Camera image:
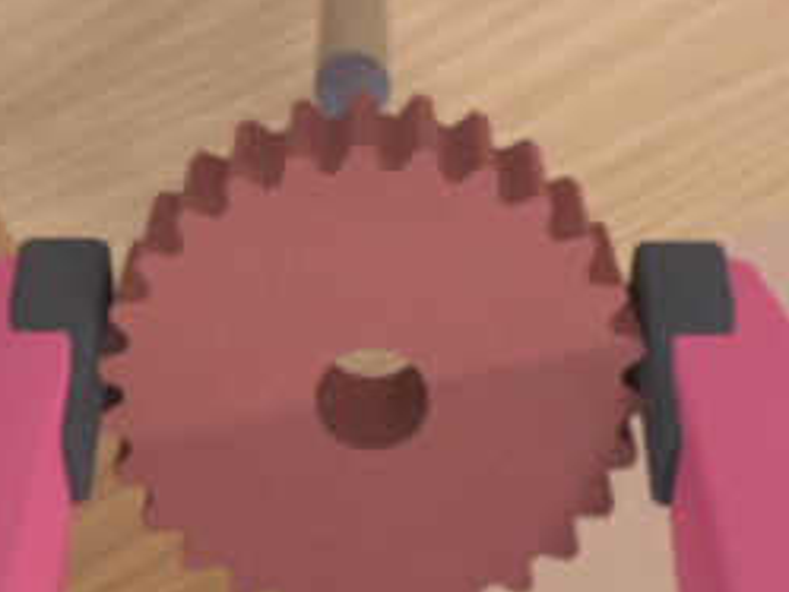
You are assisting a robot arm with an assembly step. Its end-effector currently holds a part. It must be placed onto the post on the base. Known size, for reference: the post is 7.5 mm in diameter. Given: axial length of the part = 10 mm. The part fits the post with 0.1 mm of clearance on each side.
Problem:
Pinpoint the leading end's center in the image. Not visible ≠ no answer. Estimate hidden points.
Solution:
[372, 329]

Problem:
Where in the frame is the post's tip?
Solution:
[352, 88]

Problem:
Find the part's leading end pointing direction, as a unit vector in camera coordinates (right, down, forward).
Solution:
[0.01, -0.27, 0.96]

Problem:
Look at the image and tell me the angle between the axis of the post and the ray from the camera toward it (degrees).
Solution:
22°

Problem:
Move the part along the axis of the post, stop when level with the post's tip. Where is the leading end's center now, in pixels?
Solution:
[371, 101]

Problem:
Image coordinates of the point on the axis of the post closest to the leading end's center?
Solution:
[346, 312]

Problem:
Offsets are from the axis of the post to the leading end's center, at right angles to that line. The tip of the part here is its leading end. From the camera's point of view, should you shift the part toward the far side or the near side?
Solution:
The near side

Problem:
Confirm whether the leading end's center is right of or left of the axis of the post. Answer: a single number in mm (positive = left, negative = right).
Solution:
-1.9

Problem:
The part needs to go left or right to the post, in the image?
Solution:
Left
